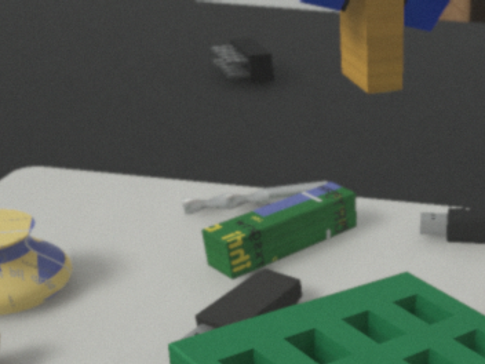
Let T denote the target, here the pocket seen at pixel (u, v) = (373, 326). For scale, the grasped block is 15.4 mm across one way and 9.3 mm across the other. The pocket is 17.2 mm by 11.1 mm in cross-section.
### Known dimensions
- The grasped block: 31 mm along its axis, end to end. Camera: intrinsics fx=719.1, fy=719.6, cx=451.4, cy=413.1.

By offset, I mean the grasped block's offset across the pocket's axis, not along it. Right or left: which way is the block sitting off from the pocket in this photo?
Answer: left

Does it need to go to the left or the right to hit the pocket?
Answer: right

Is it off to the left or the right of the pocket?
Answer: left

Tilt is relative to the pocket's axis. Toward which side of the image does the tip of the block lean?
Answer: Right

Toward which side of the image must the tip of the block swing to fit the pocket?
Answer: Left

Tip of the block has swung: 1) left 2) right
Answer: 2

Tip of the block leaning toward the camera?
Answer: No

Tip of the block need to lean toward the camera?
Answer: Yes

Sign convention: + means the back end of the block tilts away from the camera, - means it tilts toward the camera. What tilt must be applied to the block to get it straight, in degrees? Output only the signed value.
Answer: +6

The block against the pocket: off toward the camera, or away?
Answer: away

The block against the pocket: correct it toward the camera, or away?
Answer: toward the camera

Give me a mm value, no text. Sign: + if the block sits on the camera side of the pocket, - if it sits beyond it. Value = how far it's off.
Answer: -5.3
